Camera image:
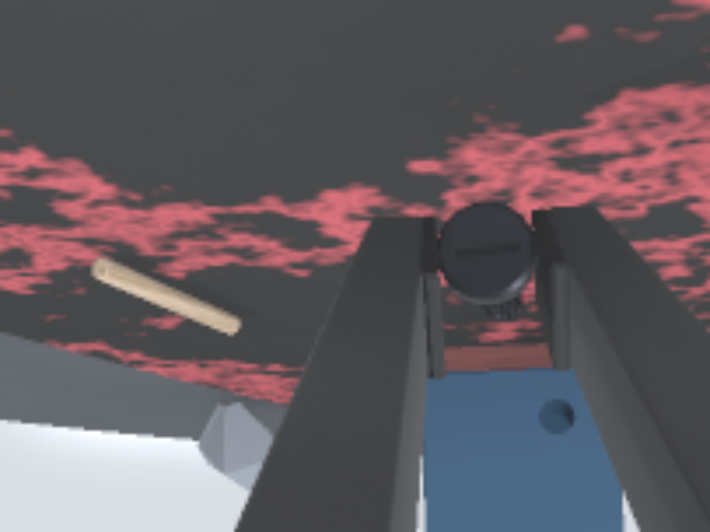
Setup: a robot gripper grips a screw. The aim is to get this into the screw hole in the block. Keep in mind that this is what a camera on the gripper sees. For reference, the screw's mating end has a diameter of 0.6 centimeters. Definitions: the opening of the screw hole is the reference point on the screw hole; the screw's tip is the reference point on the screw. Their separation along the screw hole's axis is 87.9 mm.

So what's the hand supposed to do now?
Tilt the screw's tail end 2° to the right and 4° toward the top of the picture, pivoting on its tip. Shift the screw 10.4 mm to the right and 4.3 mm toward the bottom of the picture. Then push it straight in.

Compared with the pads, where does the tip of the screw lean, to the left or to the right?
Right

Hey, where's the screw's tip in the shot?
(502, 299)

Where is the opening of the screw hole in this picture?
(556, 416)

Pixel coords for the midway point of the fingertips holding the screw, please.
(486, 259)

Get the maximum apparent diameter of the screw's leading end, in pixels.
41

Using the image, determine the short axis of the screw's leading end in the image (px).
40

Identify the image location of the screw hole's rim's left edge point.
(539, 416)

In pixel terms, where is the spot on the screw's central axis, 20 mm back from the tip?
(493, 273)

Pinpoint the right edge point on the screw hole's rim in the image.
(574, 416)

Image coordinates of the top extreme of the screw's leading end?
(502, 279)

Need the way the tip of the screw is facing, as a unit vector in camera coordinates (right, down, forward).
[0.05, 0.31, 0.95]

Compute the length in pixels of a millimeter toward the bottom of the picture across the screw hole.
4.7

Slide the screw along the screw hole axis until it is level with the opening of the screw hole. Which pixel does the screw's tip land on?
(506, 396)
